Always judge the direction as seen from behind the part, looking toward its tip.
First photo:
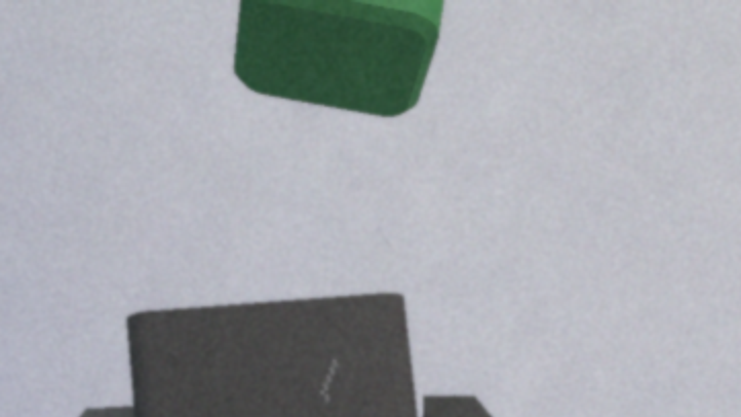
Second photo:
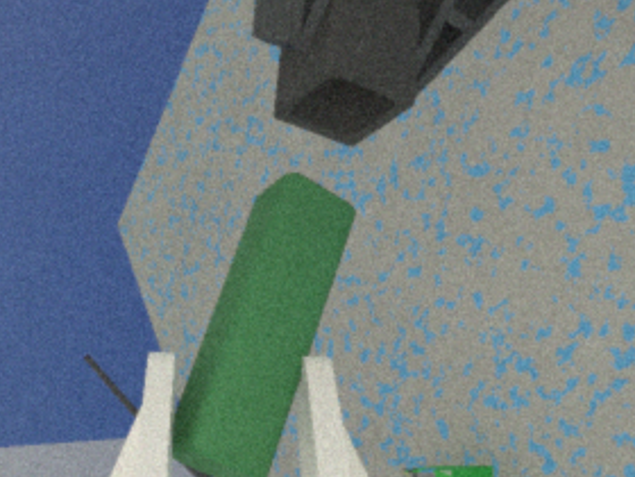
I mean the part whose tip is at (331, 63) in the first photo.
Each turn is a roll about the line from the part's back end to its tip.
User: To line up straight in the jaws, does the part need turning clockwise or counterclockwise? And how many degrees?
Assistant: 23.9° counterclockwise
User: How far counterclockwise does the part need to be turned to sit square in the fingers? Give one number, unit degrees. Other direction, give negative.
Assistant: 23.9
